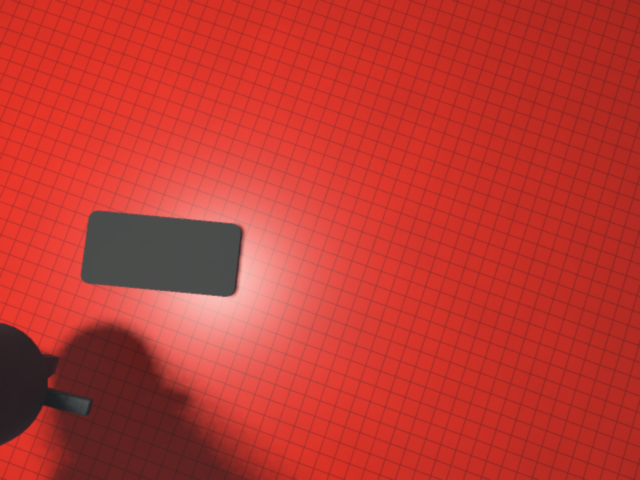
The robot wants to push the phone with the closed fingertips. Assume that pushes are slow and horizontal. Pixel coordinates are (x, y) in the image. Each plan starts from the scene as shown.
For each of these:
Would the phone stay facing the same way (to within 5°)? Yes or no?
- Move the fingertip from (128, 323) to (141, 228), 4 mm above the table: No
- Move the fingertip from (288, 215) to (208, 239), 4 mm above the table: Yes
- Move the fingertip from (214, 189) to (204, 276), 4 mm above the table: No
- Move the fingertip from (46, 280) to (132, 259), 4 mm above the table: Yes
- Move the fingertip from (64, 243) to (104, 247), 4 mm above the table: Yes
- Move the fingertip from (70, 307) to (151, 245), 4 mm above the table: No
